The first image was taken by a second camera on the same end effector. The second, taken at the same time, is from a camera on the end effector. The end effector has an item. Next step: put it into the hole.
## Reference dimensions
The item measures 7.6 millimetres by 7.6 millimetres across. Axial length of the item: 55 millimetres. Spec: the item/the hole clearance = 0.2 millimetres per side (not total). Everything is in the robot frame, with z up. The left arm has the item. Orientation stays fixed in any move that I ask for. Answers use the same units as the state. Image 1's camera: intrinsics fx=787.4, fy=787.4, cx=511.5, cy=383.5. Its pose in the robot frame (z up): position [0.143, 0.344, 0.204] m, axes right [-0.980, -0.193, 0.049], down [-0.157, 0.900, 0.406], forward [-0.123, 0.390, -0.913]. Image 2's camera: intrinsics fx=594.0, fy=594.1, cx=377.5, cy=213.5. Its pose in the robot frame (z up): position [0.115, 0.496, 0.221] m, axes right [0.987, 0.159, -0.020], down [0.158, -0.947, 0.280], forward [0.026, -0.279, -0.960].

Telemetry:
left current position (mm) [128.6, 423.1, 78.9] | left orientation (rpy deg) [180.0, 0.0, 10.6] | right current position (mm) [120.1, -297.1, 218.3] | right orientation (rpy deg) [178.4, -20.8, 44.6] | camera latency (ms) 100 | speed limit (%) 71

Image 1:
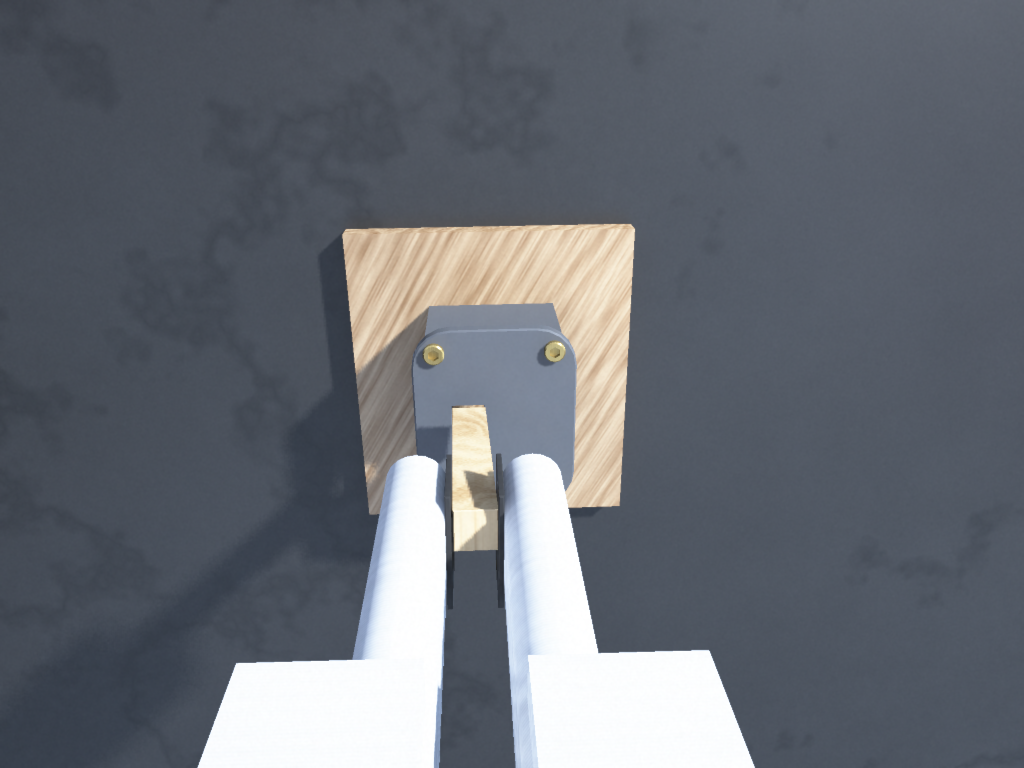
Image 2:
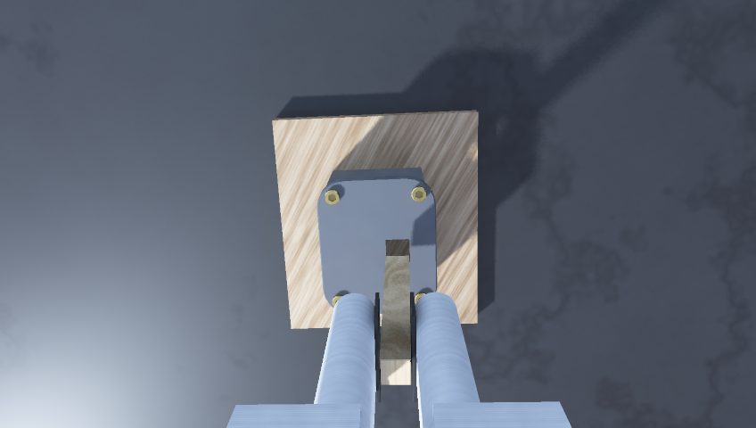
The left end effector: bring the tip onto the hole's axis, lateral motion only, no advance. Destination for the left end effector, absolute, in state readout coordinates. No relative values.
[128.4, 425.9, 78.9]
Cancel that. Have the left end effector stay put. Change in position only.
[0.0, 0.0, 0.0]
